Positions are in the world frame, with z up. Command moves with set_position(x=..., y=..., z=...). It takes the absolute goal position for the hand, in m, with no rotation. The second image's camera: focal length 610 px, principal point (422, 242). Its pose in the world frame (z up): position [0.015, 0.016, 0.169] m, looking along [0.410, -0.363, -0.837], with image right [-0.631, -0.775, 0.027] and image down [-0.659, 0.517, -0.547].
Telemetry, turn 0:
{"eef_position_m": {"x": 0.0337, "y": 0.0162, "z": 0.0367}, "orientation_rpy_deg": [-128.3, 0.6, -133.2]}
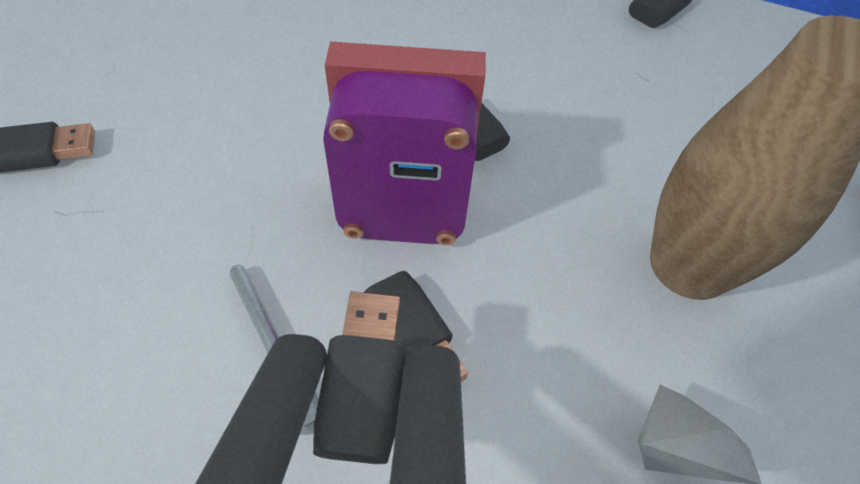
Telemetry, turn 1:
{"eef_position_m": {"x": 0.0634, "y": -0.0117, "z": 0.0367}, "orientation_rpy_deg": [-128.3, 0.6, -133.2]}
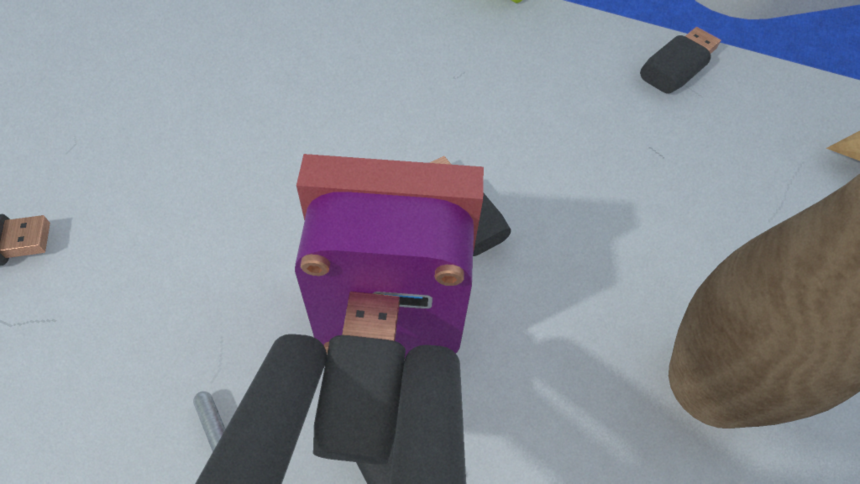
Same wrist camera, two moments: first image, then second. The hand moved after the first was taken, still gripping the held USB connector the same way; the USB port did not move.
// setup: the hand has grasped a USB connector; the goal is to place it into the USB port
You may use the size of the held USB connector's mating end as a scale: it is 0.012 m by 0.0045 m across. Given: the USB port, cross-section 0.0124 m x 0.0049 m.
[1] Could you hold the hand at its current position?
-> set_position(x=0.0634, y=-0.0117, z=0.0367)
